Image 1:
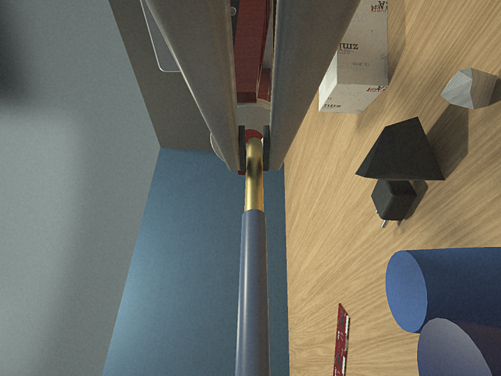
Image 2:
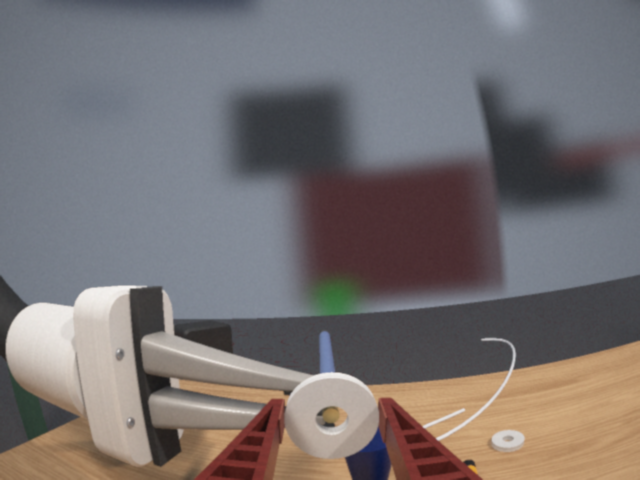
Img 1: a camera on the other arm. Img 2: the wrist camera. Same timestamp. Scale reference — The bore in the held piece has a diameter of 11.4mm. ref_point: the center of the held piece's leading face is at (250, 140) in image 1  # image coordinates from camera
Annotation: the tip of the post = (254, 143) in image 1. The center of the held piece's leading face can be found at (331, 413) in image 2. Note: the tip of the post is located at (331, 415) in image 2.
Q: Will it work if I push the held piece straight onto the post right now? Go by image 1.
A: Yes. It's lined up and straight, so push it straight on.
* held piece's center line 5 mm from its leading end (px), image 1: (250, 133)
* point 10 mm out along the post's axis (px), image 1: (254, 129)
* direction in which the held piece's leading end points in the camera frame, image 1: [-0.01, 0.73, -0.69]
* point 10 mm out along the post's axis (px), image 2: (332, 428)
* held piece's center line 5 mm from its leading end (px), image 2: (331, 420)
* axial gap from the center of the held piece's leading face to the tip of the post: 2.0 mm
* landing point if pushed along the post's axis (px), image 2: (331, 411)
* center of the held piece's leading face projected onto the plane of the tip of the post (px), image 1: (250, 143)
